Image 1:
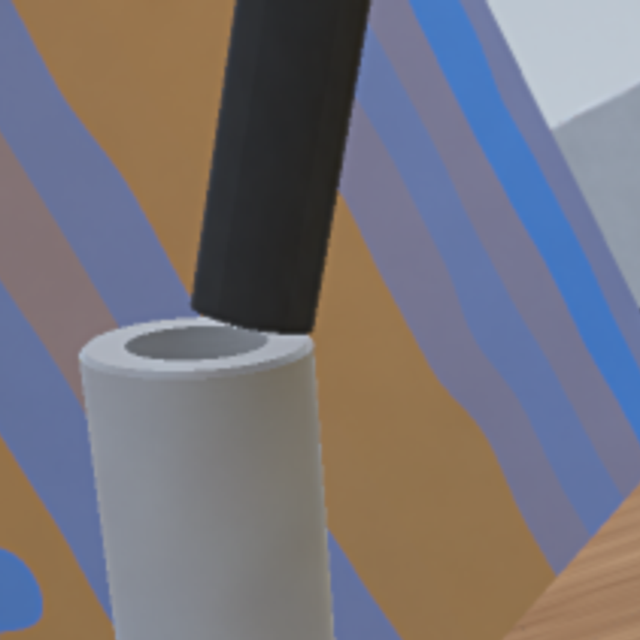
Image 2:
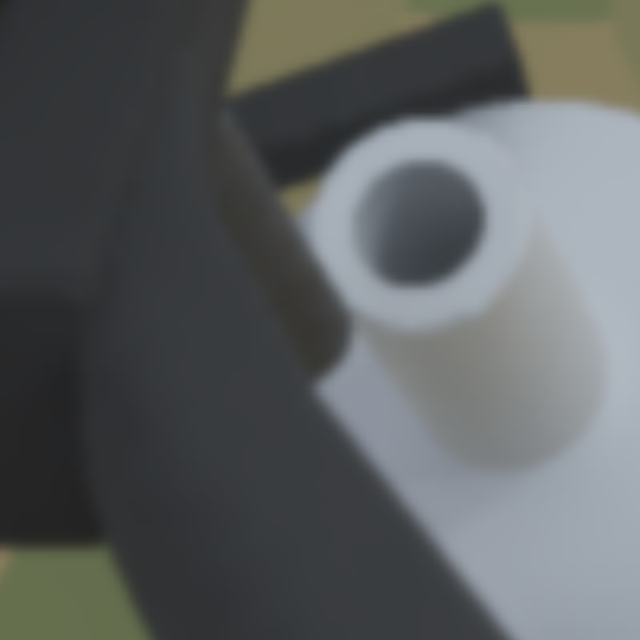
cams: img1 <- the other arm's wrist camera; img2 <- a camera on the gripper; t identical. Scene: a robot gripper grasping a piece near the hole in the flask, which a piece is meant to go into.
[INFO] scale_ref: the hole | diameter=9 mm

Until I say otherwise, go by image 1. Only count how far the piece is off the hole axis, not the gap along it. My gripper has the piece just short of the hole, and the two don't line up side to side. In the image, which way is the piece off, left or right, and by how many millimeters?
Right, 3 mm
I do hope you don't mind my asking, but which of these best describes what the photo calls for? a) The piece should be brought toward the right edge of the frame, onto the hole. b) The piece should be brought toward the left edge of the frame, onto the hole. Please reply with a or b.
b
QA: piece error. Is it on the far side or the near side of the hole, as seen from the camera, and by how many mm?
Near side, 10 mm
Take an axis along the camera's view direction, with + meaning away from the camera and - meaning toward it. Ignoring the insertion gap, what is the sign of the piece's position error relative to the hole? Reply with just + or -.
-
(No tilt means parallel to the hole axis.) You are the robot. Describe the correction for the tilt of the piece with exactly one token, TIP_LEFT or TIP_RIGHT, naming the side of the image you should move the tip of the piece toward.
TIP_RIGHT
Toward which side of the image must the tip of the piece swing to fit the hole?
Right
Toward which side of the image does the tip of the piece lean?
Left
